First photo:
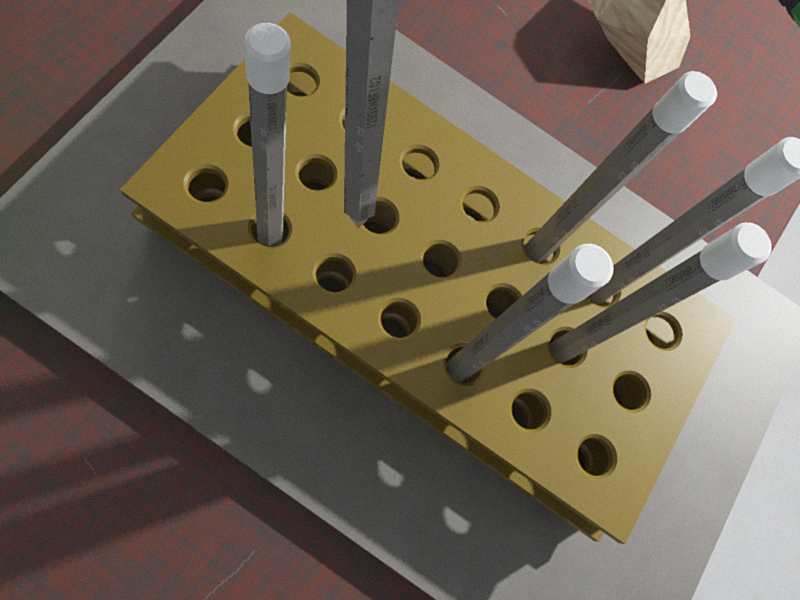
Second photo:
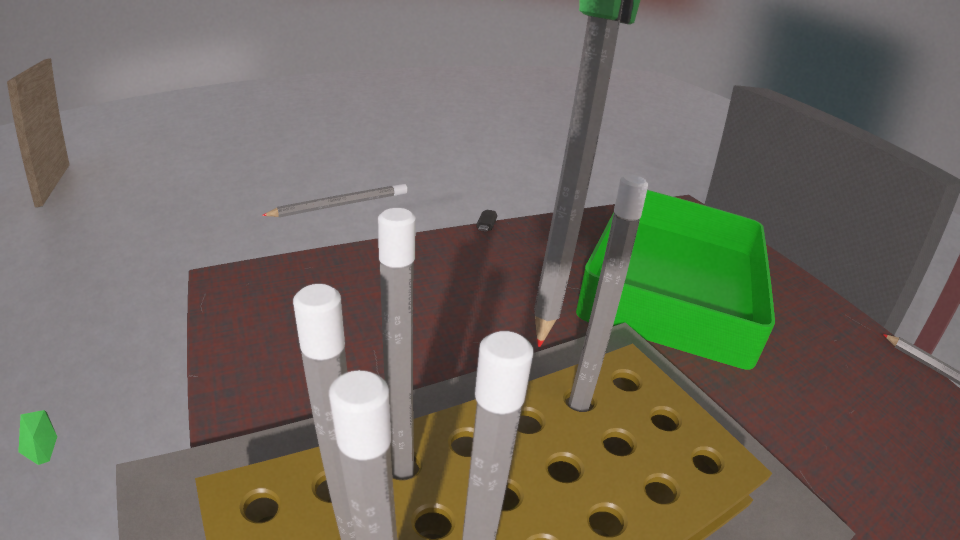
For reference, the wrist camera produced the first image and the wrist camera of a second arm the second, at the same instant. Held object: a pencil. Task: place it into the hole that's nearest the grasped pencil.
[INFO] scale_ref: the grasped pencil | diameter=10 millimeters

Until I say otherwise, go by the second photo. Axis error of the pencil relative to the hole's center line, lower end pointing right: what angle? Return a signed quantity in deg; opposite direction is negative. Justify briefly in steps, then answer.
Lower end at (539, 345)
50 mm back along its center line: (566, 221)
If it were straight, that would be at (560, 225)
The difference has a component of 4.9 px right
At about 3.08 px/mm, that's 4.9 / 3.08 = 1.6 mm
Its rear end leans asin(1.6 / 50) = 2° that way, so its lower end points left
Final answer: -2
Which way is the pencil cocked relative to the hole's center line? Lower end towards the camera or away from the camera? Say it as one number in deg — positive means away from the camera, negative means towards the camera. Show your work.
If it were straight, the pencil would be seen about 51° from end-on
It's seen about 56° from end-on
Its rear end leans 56 - 51 = 5° away from the camera, so its lower end points towards the camera
Final answer: -5
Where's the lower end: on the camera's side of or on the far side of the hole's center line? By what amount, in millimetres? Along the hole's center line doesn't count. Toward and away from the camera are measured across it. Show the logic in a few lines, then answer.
The second photo: lower end at (539, 345), hole at (527, 420)
The first photo: lower end at (358, 226), hole at (334, 273)
Let g be the gap along the axis, d the offset away from the second photo's camera, and s the offset to the right in the second photo
s ≈ -1.1 mm
In the second photo it looks 27.8 mm out along the axis: 0.68 g + 0.73 d = 27.8
In the first photo it looks 3.5 mm across the axis (right is positive): -0.89 d - 0.47 s = 3.5
Solving: g = 44.5 mm, d = -3.4 mm
Final answer: 3.4 mm to the camera's side
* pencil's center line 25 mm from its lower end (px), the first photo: (360, 188)
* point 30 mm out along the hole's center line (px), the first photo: (342, 243)
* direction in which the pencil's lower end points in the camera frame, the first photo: [-0.08, 0.30, 0.95]
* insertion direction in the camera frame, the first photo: [-0.17, 0.29, 0.94]
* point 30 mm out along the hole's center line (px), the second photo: (537, 369)
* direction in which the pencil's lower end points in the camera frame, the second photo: [-0.12, 0.88, 0.46]
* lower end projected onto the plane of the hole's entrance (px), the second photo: (523, 425)
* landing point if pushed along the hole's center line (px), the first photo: (344, 274)
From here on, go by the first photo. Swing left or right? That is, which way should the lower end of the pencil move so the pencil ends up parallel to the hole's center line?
left
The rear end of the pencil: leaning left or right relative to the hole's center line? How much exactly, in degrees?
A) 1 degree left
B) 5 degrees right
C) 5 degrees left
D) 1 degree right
C
